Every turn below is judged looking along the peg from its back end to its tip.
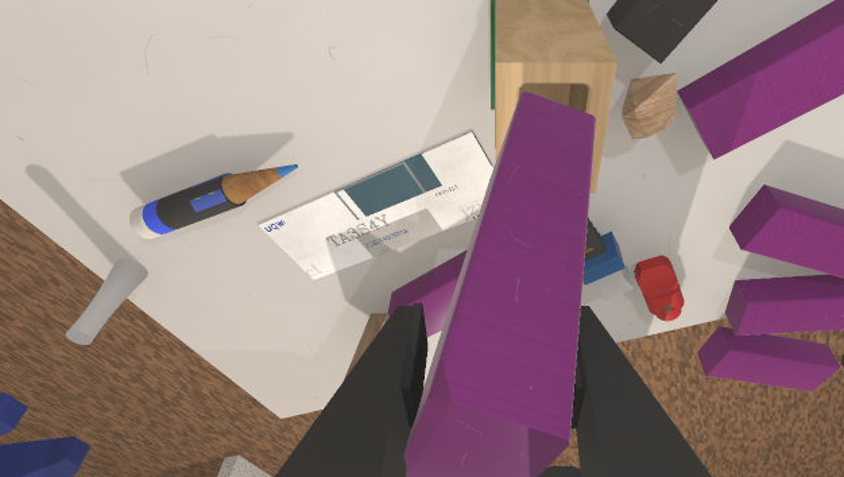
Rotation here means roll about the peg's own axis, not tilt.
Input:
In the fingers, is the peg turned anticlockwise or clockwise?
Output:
Clockwise
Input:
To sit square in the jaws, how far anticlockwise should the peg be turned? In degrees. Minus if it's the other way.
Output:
16
